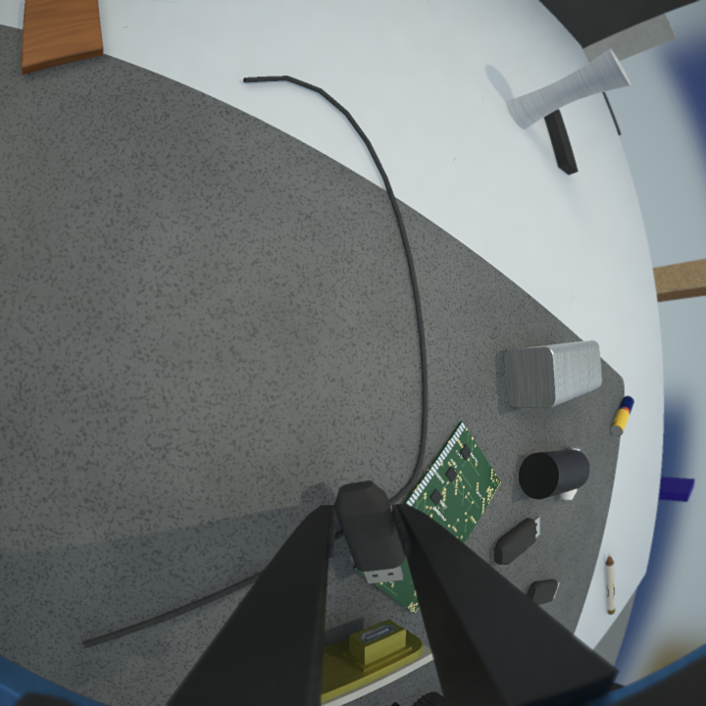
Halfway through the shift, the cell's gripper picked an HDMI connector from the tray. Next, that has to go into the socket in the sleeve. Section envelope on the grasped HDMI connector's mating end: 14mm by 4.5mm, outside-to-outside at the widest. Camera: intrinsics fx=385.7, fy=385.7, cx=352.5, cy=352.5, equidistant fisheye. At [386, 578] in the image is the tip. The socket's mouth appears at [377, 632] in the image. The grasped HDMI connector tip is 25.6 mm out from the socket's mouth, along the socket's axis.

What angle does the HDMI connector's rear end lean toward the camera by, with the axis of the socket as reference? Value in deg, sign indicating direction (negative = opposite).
12.2

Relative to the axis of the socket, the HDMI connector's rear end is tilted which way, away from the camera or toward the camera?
Toward

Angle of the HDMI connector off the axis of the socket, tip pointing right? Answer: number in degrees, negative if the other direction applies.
13.5

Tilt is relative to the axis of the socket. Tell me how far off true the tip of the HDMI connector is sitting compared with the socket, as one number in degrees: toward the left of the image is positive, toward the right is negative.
-13.5°

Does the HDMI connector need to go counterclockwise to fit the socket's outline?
Yes

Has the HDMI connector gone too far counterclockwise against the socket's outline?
No

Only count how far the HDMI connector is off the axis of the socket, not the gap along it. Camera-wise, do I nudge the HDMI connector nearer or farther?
nearer
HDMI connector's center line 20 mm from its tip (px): [373, 541]
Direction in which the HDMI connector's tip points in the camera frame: [0.27, 0.95, 0.13]
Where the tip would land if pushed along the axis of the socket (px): [385, 627]
